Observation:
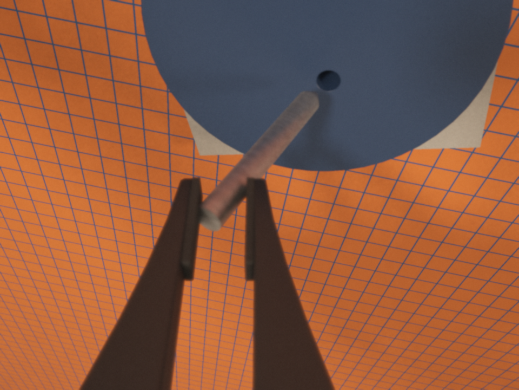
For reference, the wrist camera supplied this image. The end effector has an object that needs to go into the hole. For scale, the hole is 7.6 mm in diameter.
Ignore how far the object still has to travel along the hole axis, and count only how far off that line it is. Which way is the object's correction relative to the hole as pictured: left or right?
Right
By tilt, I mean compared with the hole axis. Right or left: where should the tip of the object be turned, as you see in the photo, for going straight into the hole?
left
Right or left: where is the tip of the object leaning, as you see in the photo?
right
